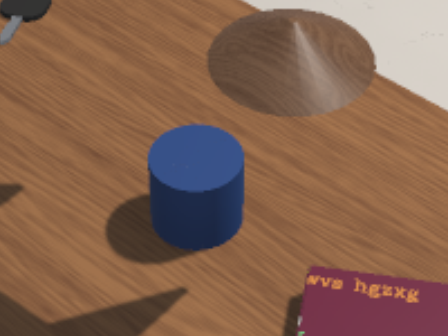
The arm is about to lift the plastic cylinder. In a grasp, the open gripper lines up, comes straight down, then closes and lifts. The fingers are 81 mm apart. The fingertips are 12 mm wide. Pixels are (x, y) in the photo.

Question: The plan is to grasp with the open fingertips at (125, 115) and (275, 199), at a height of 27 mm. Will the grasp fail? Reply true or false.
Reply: false
